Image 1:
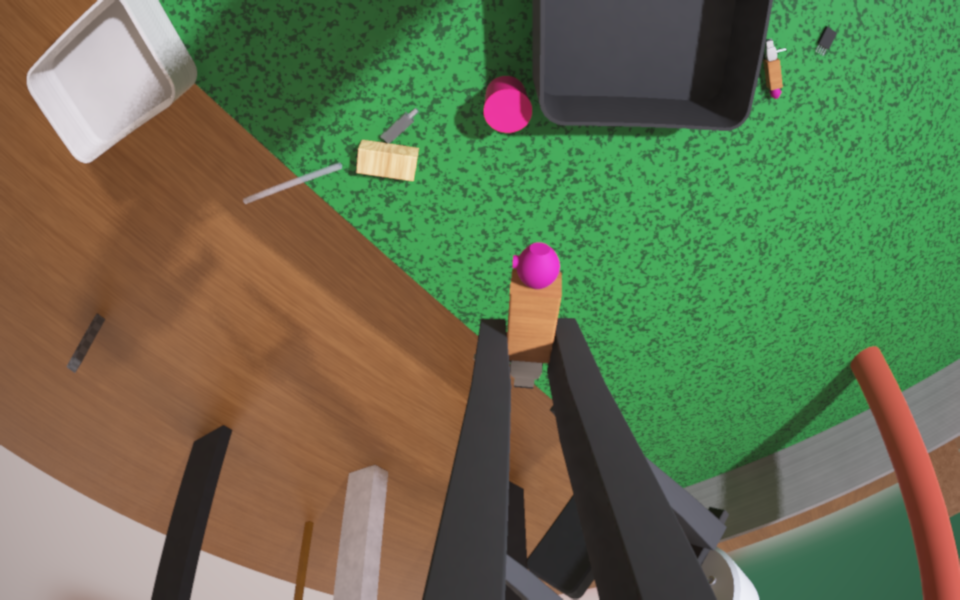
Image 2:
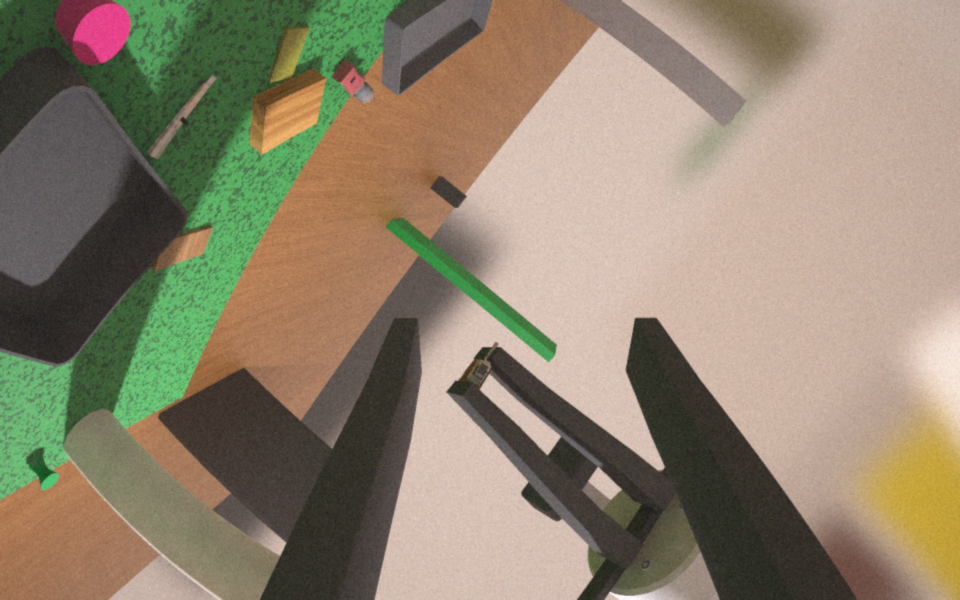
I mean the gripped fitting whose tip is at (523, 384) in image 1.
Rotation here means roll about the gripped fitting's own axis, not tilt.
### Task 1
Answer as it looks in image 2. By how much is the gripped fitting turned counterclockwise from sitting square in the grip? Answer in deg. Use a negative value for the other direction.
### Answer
7
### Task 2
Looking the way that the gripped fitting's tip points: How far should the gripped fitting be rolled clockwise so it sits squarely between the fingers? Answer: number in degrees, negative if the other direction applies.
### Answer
-7
